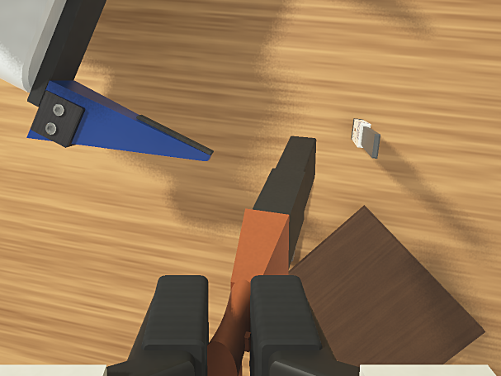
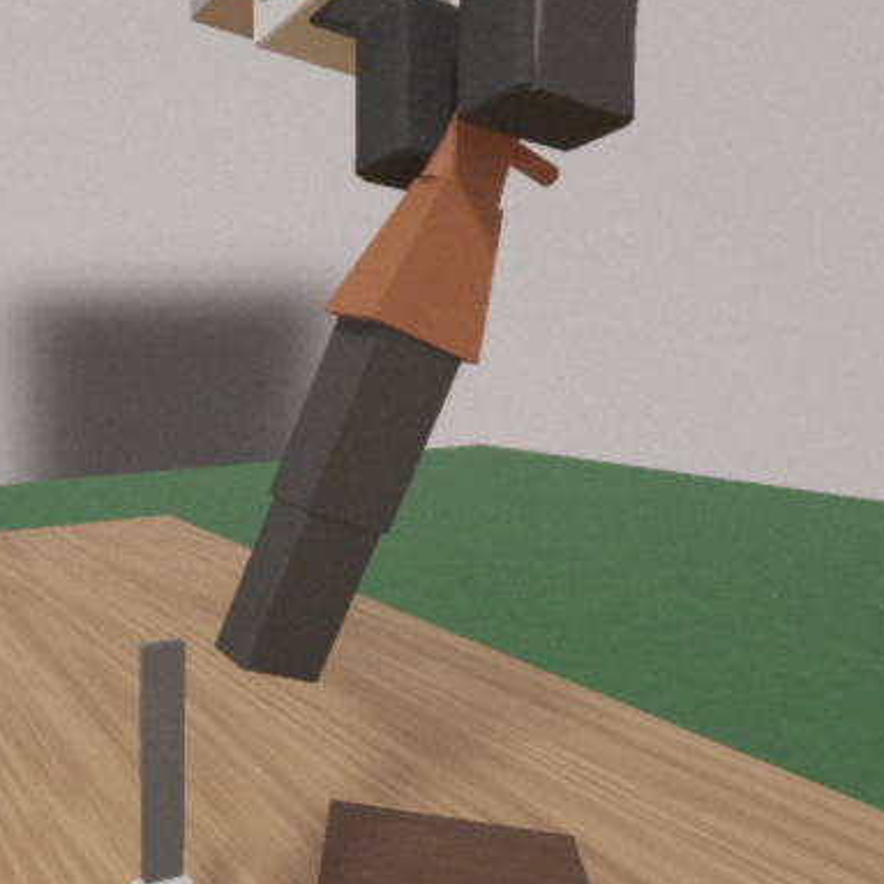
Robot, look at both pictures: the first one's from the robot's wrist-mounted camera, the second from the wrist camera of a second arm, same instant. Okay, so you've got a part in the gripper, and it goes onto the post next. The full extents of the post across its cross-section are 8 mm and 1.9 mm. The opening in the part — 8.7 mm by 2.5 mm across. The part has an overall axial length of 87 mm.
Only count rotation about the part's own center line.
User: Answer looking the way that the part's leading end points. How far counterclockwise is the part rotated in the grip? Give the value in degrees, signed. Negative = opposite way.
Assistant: 3
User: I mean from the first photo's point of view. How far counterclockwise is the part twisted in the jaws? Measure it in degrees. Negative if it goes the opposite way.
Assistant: 3
